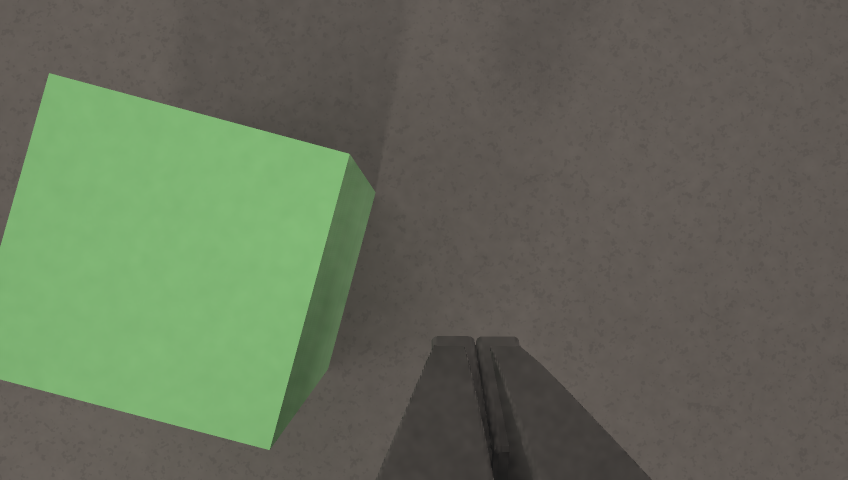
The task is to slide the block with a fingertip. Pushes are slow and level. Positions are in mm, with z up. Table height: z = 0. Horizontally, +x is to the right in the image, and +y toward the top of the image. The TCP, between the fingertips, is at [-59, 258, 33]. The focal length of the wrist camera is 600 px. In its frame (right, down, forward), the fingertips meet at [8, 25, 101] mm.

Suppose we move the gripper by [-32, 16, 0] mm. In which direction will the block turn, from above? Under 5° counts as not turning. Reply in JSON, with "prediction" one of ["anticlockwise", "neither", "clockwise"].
{"prediction": "neither"}
